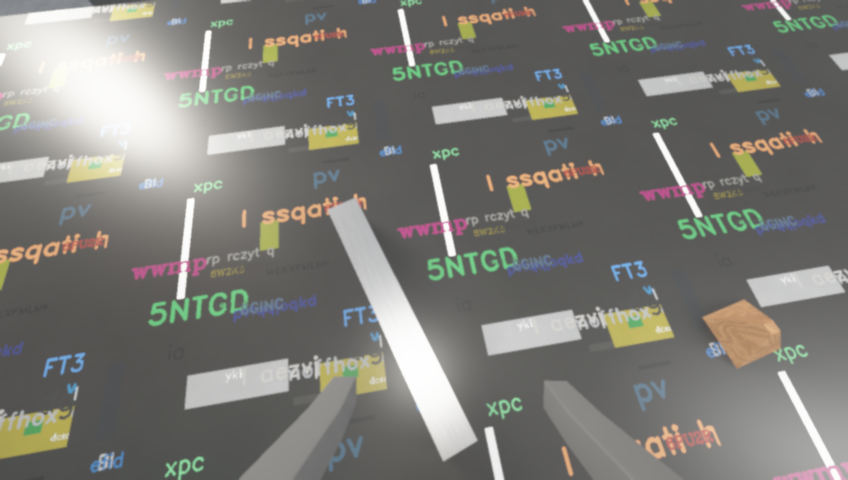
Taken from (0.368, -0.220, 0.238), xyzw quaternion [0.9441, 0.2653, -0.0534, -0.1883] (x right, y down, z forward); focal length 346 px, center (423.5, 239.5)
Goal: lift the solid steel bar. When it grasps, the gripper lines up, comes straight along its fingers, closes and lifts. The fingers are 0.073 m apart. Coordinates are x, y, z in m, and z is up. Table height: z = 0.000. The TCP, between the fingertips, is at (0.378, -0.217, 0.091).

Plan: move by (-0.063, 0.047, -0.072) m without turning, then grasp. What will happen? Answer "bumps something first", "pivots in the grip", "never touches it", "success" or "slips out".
pivots in the grip
